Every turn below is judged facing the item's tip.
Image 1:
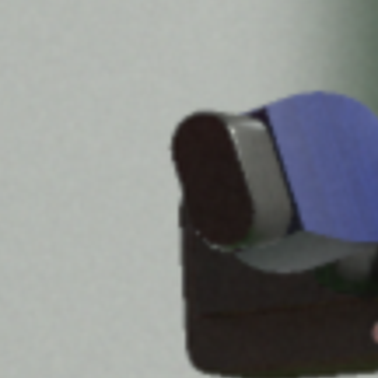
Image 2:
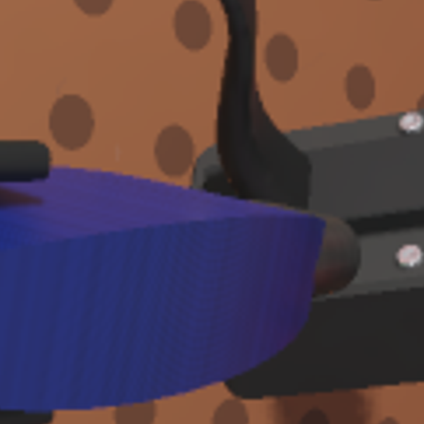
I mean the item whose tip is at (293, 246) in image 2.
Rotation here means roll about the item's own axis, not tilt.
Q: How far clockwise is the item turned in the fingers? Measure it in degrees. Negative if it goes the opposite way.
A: -12
